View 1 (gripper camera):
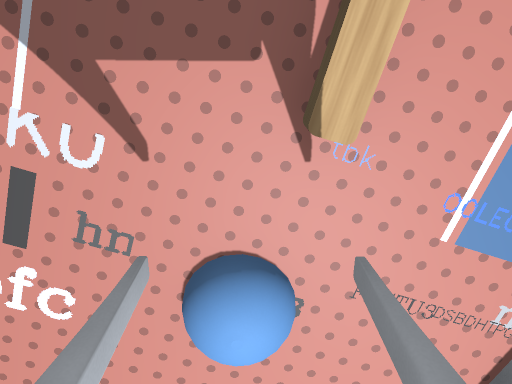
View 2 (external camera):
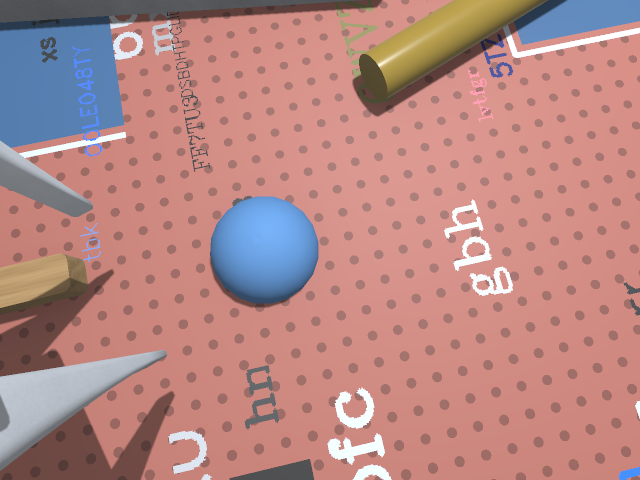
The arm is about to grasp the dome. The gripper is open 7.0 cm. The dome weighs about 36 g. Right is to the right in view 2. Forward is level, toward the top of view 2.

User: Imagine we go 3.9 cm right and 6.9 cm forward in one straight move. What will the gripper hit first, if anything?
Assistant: Nothing
